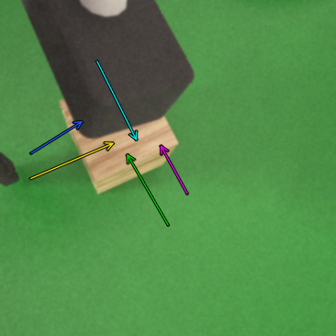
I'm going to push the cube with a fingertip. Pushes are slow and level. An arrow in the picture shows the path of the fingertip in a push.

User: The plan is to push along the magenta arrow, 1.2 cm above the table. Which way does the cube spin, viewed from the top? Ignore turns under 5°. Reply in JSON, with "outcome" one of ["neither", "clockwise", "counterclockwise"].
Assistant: {"outcome": "counterclockwise"}
